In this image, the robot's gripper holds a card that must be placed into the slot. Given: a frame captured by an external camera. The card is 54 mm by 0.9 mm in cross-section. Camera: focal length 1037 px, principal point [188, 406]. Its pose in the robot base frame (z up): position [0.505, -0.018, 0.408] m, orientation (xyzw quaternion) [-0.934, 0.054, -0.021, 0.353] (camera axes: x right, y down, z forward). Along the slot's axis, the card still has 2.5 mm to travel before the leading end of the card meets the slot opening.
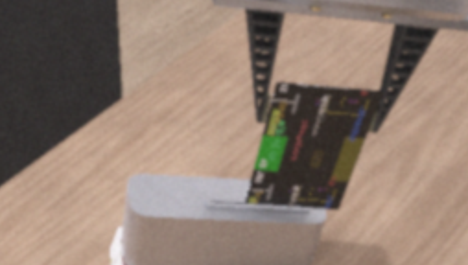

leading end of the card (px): [291, 206]
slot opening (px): [257, 203]
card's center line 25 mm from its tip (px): [301, 174]
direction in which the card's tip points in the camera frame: [-0.14, 0.52, 0.84]
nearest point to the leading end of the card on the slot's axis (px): [258, 200]
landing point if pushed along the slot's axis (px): [290, 210]
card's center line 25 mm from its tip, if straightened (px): [301, 169]

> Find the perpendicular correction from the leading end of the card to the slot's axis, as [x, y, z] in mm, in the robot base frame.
[-18.2, 4.2, 2.7]

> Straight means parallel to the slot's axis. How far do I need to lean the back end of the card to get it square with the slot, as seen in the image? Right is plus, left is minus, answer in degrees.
-2°

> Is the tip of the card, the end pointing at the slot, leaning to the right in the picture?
No

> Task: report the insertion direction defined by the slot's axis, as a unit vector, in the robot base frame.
[-0.14, 0.00, -0.99]

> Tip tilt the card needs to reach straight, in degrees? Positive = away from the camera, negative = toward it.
-10°

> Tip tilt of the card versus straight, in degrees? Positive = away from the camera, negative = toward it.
+10°

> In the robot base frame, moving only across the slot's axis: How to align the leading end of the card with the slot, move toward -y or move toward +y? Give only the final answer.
+y

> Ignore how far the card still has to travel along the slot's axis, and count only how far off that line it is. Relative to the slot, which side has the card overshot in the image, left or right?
Right

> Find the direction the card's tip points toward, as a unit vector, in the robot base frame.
[-0.12, 0.18, -0.98]
